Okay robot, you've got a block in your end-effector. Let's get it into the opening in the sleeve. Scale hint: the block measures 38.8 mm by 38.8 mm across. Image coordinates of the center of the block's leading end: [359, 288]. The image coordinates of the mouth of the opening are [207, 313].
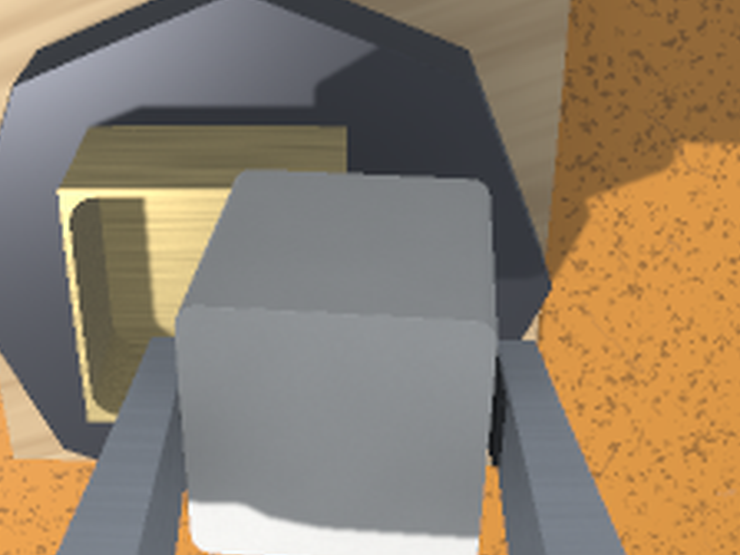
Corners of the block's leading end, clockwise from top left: [233, 168], [491, 180], [475, 397], [241, 384]
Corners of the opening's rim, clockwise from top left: [66, 197], [338, 198], [337, 419], [94, 415]
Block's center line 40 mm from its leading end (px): [335, 435]
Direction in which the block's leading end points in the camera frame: [0.07, -0.47, 0.88]
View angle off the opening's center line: 33°
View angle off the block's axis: 29°
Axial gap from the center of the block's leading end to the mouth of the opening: 5.0 mm
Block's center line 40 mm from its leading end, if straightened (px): [361, 449]
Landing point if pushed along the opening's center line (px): [359, 272]
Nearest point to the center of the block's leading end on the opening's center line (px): [204, 330]
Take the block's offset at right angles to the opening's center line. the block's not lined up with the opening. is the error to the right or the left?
to the right
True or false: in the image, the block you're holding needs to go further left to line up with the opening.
True
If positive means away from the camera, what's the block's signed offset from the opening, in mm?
-10.6 mm
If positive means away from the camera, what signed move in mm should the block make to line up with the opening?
+10.6 mm
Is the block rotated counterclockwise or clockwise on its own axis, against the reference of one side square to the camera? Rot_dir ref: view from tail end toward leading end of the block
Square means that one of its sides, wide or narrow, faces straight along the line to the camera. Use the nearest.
Counterclockwise
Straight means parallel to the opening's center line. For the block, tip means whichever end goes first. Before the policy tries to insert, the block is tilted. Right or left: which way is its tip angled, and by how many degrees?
Right, 5 degrees
